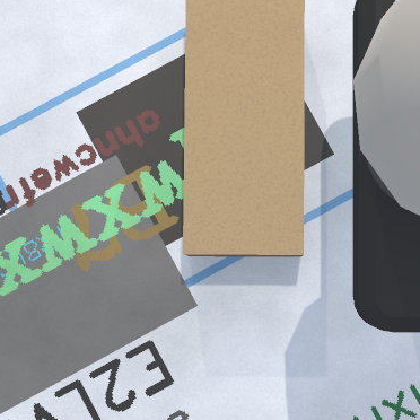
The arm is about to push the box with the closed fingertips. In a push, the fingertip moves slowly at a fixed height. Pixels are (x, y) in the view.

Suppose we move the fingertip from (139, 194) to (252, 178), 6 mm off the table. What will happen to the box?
It slides, and turns counterclockwise by about 20° (seen from above).
